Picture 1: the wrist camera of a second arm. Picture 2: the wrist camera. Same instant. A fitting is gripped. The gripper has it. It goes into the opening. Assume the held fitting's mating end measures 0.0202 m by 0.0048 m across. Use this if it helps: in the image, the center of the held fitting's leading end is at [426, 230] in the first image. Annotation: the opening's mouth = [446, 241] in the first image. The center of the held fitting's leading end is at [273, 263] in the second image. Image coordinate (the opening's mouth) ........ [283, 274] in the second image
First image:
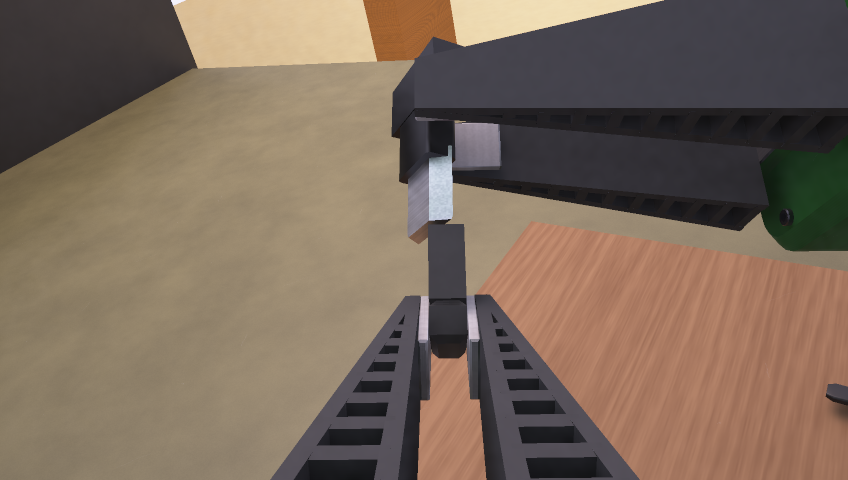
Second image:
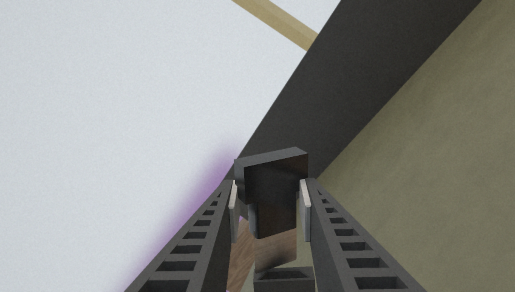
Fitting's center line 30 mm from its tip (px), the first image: [426, 129]
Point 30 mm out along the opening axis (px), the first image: [443, 139]
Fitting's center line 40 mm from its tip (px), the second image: [271, 178]
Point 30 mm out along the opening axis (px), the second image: [280, 209]
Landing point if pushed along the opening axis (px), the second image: [274, 267]
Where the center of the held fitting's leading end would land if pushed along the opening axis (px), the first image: [426, 236]
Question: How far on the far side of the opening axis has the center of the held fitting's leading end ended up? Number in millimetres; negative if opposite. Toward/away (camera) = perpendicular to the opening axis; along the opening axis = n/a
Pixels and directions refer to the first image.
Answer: -4
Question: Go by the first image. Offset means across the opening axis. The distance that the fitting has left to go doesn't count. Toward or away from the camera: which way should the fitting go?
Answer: Away from the camera
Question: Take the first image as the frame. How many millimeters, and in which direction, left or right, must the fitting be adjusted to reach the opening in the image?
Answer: 5 mm, right
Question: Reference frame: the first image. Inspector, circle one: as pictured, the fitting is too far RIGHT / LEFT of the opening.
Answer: Left
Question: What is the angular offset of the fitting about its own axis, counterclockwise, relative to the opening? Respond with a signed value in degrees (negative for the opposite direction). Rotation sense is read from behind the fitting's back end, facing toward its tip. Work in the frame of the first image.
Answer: 28
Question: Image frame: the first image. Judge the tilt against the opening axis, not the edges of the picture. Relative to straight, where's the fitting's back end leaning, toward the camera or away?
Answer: It's leaning away from the camera.
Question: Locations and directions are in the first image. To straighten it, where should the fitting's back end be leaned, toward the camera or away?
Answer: It should be leaned toward the camera.
